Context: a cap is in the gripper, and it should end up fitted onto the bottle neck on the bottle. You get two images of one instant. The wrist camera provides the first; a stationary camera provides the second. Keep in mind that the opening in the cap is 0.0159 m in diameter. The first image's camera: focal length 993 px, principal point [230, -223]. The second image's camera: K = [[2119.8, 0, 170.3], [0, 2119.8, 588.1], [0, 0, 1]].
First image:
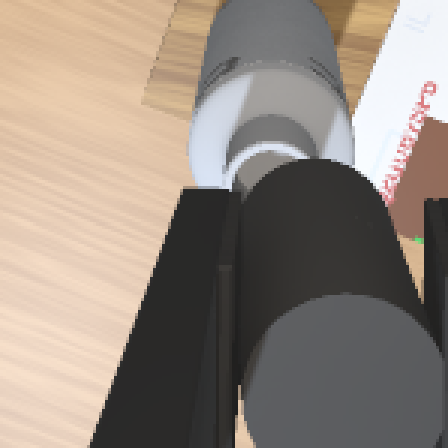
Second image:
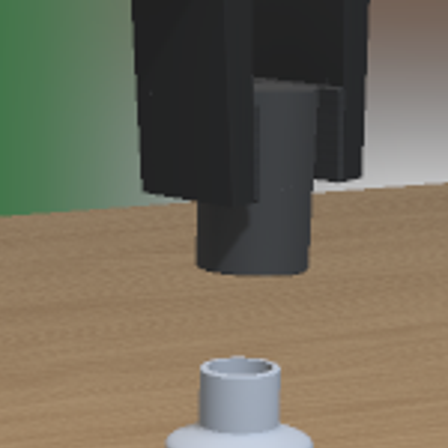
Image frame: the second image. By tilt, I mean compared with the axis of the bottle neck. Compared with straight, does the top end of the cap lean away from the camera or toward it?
away

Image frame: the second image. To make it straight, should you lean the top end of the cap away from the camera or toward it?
toward

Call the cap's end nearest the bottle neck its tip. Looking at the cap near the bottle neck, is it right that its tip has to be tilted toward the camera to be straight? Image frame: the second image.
No

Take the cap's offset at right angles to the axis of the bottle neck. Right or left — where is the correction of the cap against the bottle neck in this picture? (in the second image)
Left

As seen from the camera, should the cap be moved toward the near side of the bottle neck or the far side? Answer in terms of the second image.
near

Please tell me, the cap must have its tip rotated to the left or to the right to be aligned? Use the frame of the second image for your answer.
To the right.
